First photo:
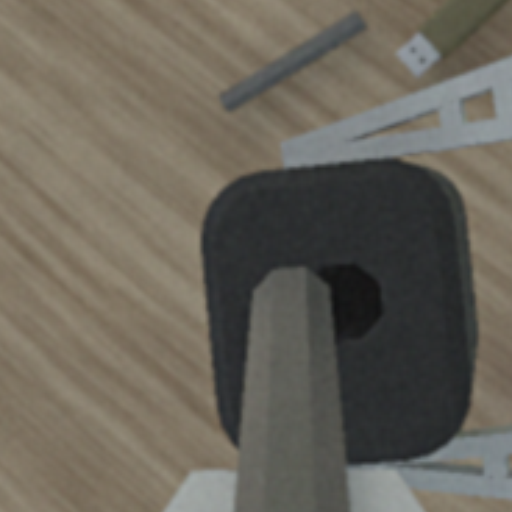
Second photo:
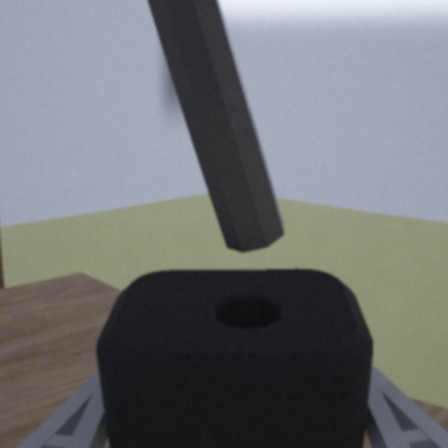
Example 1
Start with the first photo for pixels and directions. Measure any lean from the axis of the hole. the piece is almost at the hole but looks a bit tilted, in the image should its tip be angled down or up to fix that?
its tip should be angled down.

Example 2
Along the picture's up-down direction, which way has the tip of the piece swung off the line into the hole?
Upward

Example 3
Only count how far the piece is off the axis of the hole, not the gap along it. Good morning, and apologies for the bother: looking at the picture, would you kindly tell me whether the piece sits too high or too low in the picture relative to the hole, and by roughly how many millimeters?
Too high, by 1 mm

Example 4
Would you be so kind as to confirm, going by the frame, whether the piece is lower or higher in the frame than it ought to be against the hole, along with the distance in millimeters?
Higher, 1 mm

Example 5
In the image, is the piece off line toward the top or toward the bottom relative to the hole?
Toward the top

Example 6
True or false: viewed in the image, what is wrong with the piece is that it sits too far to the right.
False

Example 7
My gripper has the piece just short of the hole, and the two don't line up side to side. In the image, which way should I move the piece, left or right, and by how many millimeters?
Right, 4 mm

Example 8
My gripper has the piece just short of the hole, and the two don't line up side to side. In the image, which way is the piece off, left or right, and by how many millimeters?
Left, 4 mm

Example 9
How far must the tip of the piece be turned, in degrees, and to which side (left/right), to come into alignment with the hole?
9 degrees, right

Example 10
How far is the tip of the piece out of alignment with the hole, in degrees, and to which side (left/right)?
9 degrees, left

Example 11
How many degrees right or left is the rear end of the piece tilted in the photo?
9° right.
